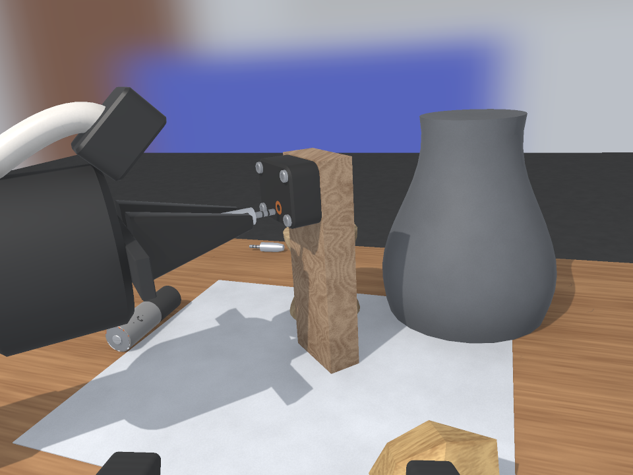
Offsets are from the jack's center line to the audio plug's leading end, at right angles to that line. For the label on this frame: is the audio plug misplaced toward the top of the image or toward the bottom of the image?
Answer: Bottom
